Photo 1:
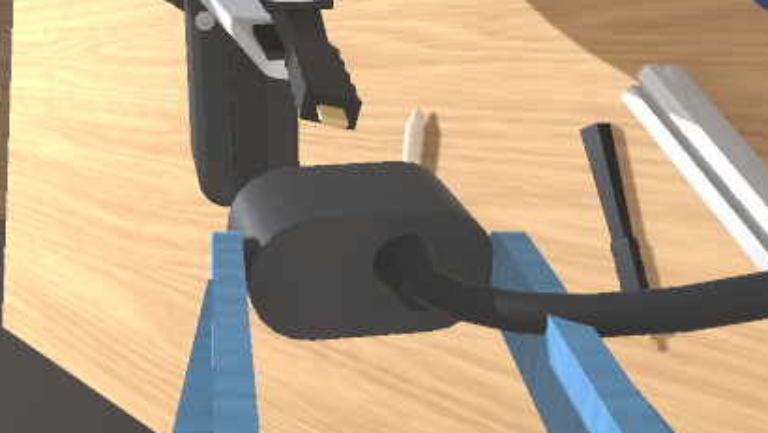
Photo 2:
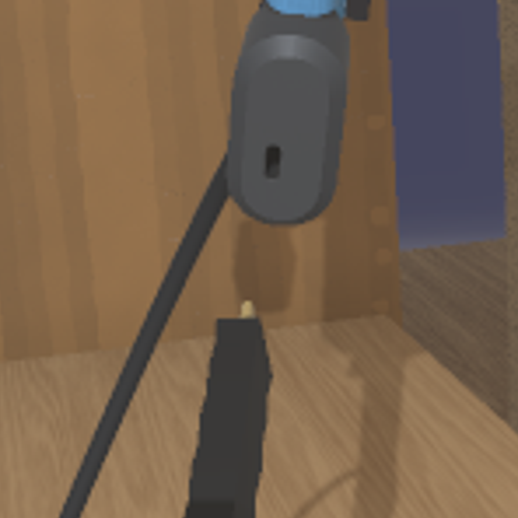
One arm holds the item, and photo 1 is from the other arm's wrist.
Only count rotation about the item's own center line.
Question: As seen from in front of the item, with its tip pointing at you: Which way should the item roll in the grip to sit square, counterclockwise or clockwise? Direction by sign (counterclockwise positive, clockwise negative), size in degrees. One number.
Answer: 15
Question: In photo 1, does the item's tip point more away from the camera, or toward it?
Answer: Toward
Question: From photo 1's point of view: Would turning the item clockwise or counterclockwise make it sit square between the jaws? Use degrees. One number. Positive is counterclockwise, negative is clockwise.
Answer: 15
